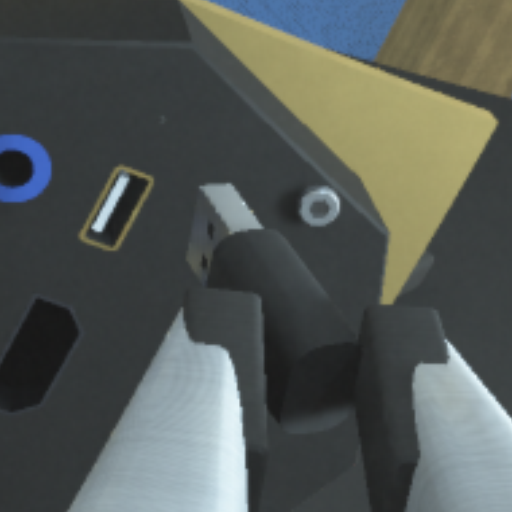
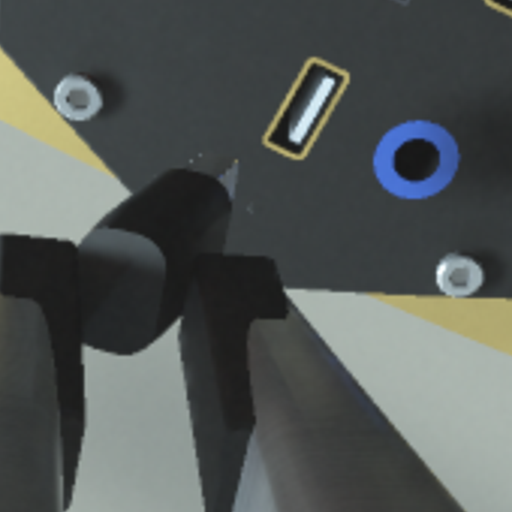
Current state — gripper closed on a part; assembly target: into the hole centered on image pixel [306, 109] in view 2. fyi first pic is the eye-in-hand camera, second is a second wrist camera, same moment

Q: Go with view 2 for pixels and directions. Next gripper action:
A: Swing the part's tail end 13° to the right and 6° away from the viewer, pivoting on its tip. Turn it 19° clockwise, as seen from its tail end. Move the part 10.6 mm to the right and 6.5 mm toward the viewer. Then push it straight in.
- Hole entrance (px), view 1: (116, 209)
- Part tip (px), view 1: (208, 221)
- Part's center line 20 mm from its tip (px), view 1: (267, 309)
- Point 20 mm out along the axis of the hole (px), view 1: (128, 280)
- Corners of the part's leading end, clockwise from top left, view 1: (198, 184), (231, 182), (217, 256), (185, 259)
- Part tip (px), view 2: (213, 200)
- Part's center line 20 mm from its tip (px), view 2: (163, 248)
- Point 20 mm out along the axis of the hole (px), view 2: (307, 164)
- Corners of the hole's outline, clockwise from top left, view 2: (312, 61), (345, 76), (299, 156), (266, 141)
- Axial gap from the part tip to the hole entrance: 16.4 mm
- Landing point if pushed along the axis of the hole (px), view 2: (219, 153)
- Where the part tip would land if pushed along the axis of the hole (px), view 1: (192, 166)
